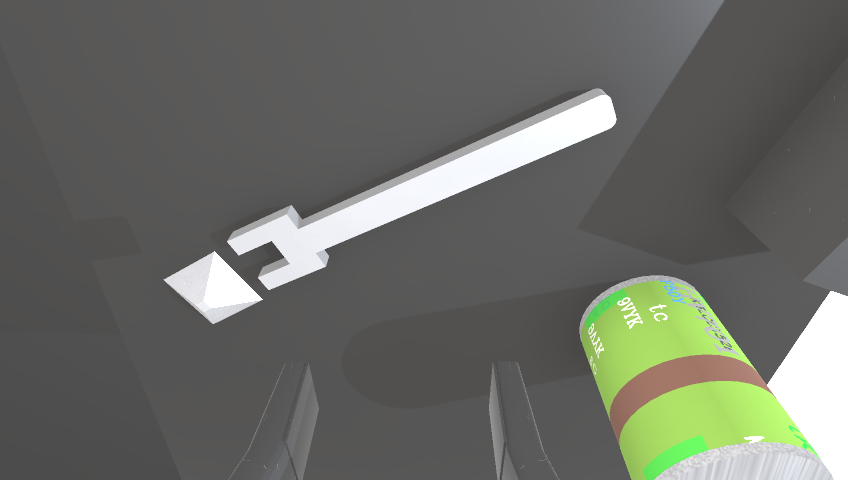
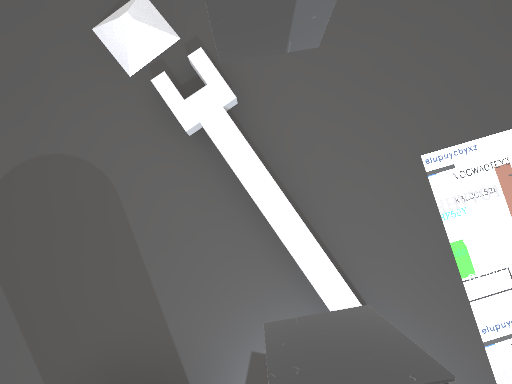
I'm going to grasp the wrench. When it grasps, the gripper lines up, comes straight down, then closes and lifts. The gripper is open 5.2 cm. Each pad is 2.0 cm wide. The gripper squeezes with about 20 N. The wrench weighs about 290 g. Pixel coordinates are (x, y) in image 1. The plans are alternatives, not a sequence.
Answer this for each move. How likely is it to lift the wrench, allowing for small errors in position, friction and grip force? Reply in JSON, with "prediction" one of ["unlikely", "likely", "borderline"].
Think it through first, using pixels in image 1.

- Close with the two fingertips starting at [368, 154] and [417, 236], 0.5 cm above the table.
Way in: clear.
The fingers overlap it by 0.4 cm from their tips.
Width at the pads: 1.6 cm
Once gripped, the pads press on it head-on.
Weight: about 290 g
Center of mass: [395, 198], 0.0 cm horizontally from the middle of where it's gripped
The pads can hold that.
Answer: {"prediction": "likely"}

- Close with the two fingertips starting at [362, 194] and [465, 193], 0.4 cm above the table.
Way in: a finger hits the wrench at [466, 189].
Answer: {"prediction": "unlikely"}

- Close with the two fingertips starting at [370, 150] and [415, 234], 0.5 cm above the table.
Way in: clear.
The fingers overlap it by 0.5 cm from their tips.
Width at the pads: 1.6 cm
Once gripped, the pads press on it head-on.
Weight: about 290 g
Center of mass: [395, 198], 0.0 cm horizontally from the middle of where it's gripped
The pads can hold that.
Answer: {"prediction": "likely"}

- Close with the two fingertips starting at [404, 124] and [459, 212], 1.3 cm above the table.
Way in: clear.
Between the pads: nothing. They close 0.3 cm short of it.
Answer: {"prediction": "unlikely"}

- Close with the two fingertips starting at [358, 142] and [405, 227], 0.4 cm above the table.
Way in: clear.
The fingers overlap it by 0.5 cm from their tips.
Width at the pads: 1.6 cm
Once gripped, the pads press on it head-on.
Weight: about 290 g
Center of mass: [395, 198], 0.3 cm horizontally from the middle of where it's gripped
The pads can hold that.
Answer: {"prediction": "likely"}

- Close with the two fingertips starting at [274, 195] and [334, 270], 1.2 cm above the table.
Way in: clear.
Between the pads: nothing. They close 0.2 cm short of it.
Answer: {"prediction": "unlikely"}
